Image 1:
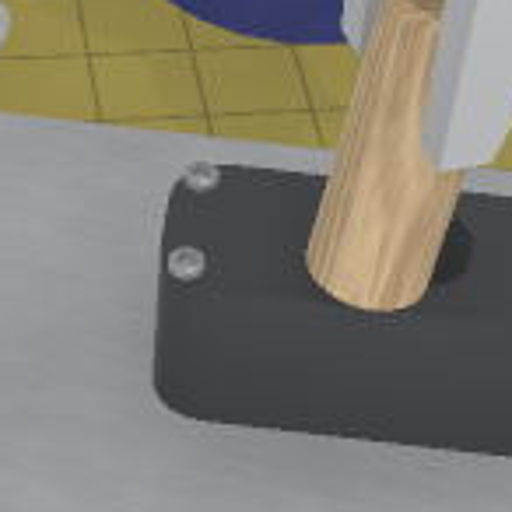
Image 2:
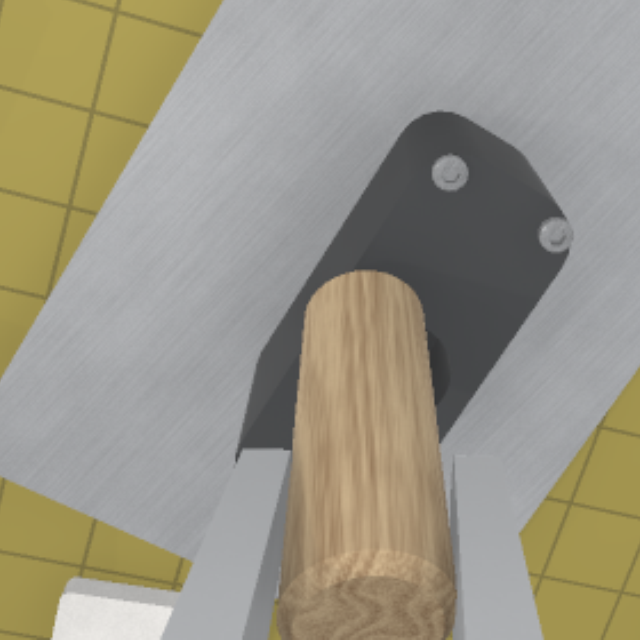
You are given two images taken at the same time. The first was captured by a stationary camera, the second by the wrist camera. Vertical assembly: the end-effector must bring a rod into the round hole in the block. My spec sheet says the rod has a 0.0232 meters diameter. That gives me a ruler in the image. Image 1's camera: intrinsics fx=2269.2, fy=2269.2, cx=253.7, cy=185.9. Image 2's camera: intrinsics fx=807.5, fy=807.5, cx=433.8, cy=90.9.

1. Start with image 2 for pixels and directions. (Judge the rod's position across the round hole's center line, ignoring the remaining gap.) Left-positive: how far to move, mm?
-5.3 mm

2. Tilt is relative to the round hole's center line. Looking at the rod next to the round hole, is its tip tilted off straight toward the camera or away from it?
Its tip is tilted off toward the camera.

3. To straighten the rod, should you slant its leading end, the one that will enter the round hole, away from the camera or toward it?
away

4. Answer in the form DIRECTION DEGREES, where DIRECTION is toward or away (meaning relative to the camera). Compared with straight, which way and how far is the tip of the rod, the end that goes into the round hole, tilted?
toward 9

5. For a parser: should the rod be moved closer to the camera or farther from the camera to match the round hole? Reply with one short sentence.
It should be moved farther from the camera.
